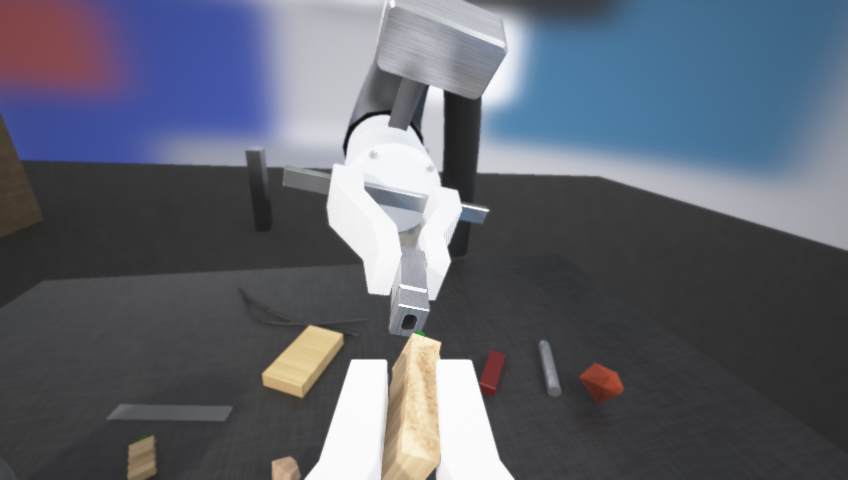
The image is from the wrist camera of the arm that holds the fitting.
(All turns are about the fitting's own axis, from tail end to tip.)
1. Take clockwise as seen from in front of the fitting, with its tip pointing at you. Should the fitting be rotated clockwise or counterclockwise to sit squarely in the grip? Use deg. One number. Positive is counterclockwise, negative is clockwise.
-22
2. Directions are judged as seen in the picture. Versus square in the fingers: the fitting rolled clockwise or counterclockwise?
clockwise
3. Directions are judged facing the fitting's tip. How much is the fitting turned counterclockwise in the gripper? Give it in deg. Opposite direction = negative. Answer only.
22
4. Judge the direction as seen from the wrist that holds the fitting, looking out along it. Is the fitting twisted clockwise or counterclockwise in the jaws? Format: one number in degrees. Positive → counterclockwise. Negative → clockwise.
-22
